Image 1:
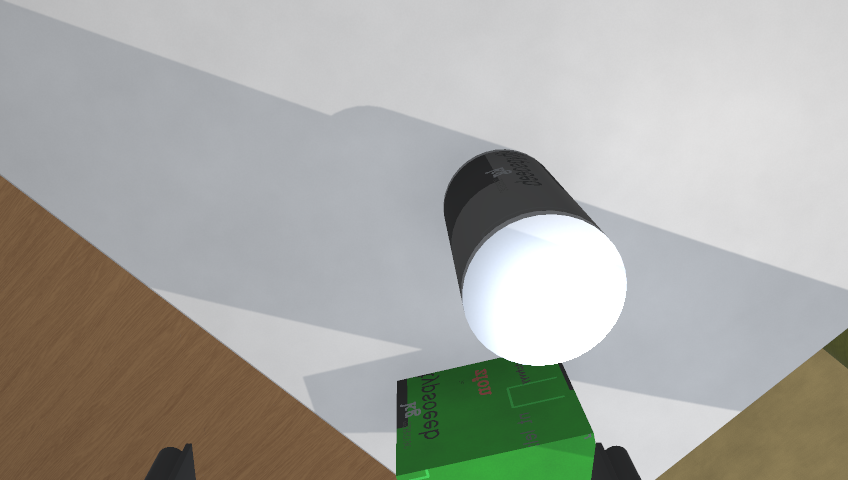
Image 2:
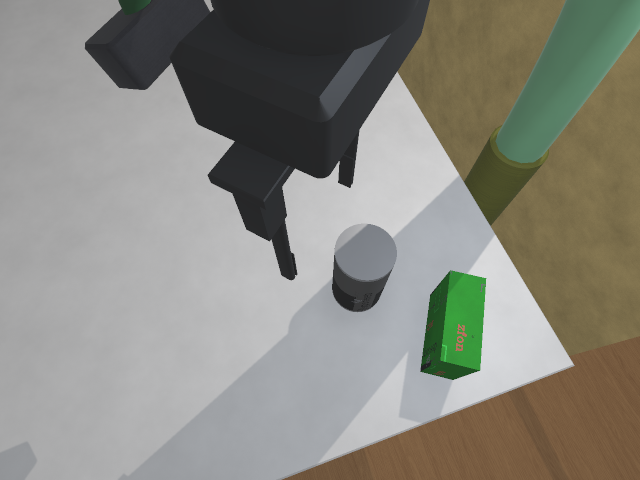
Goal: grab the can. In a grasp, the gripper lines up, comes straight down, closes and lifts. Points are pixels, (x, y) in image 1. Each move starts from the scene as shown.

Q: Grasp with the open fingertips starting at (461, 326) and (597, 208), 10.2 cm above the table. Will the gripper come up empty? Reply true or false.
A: false

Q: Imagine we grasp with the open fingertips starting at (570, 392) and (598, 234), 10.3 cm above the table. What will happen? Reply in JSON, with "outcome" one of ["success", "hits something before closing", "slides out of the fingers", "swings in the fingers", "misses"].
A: {"outcome": "hits something before closing"}

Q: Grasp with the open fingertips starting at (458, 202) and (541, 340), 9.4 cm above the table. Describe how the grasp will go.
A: It's held firmly, and lifts cleanly.

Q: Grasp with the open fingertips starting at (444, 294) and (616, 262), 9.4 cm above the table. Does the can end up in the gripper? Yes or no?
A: Yes
